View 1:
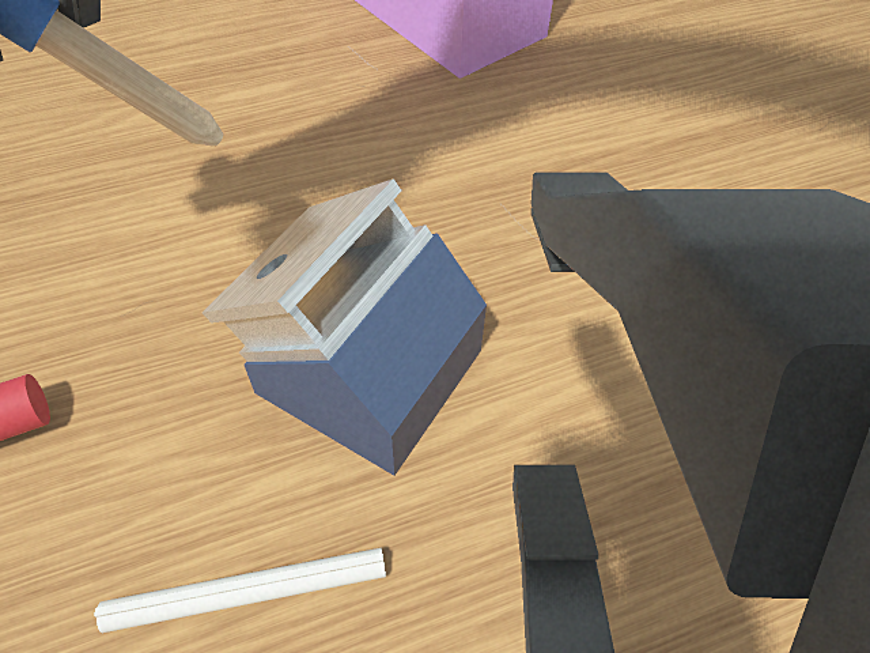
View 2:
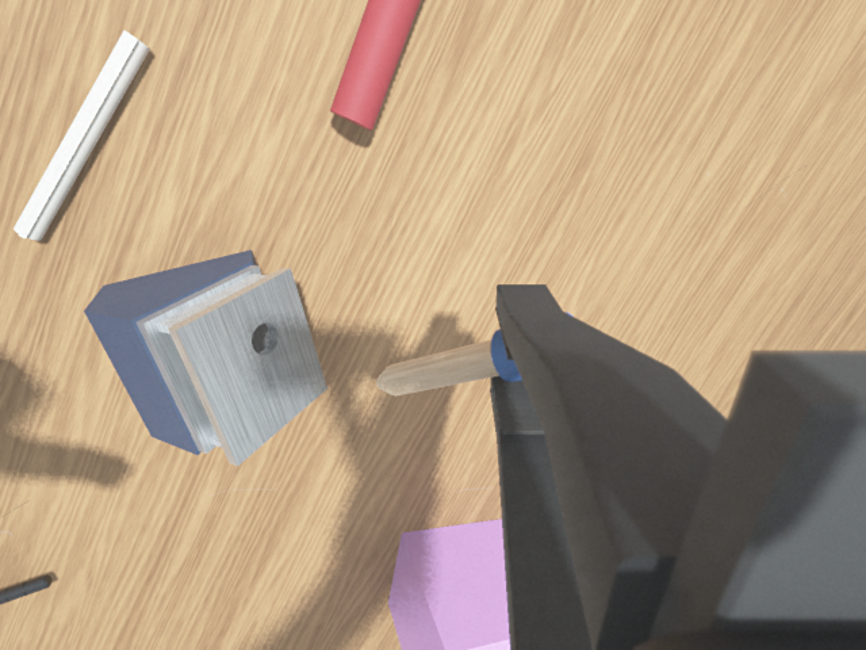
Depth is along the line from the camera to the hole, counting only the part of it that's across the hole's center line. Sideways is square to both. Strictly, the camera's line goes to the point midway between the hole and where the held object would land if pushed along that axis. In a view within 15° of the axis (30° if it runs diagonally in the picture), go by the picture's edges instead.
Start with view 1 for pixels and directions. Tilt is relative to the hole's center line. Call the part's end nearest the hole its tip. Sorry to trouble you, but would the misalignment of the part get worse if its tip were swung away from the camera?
Yes

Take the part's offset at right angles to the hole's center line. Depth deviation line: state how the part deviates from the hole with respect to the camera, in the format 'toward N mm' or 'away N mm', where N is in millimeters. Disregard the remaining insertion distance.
away 24 mm

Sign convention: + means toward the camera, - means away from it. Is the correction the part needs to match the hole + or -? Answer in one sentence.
The correction is +.

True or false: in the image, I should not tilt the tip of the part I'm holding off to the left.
False

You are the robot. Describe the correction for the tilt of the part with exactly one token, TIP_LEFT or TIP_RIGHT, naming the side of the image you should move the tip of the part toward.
TIP_LEFT

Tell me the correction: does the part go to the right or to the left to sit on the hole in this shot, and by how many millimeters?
To the left, 13 millimeters

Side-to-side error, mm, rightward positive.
13 mm

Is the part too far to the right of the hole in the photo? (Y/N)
Y
